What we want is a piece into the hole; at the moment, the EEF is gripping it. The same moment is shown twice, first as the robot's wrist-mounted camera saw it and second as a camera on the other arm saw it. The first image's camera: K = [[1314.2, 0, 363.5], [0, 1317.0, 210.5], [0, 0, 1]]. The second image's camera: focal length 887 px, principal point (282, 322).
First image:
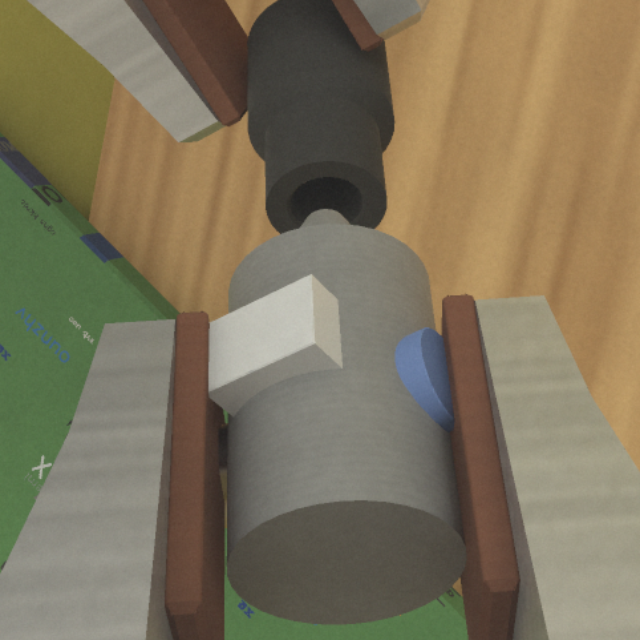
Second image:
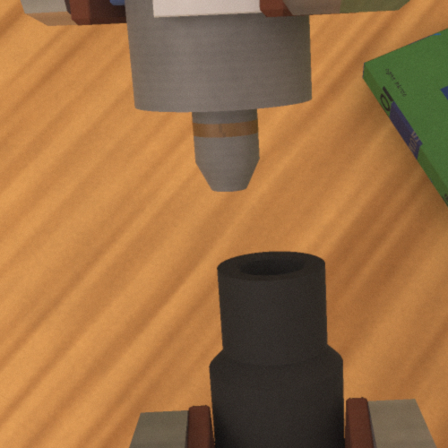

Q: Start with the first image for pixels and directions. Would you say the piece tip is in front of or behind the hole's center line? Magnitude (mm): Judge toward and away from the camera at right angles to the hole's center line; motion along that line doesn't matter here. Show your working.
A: The first image: tip at (325, 223), hole at (326, 205)
The second image: tip at (229, 188), hole at (271, 265)
Let g be the gap along the axis, d the offset away from the first image's camera, and s the offset to the right in the first image
s ≈ -0.2 mm
In the first image it looks 1.3 mm out along the axis: 0.71 g + 0.71 d = 1.3
In the second image it looks 6.9 mm out along the axis: 0.96 g + 0.23 d + 0.14 s = 6.9
Solving: g = 8.9 mm, d = -7.1 mm
=> 7.1 mm in front
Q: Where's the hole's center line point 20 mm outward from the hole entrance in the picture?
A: (338, 392)
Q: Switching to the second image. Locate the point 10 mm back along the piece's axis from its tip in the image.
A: (221, 69)
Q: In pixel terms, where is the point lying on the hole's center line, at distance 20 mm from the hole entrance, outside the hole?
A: (260, 50)
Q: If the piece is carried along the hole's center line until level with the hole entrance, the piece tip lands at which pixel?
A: (235, 284)
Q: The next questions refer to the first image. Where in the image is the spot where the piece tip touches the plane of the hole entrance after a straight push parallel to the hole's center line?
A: (320, 147)
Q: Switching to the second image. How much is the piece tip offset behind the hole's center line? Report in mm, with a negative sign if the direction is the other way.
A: -6.0
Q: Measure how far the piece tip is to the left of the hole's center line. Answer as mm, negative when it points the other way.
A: 3.4
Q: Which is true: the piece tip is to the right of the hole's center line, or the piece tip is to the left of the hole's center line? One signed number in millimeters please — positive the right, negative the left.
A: -3.4
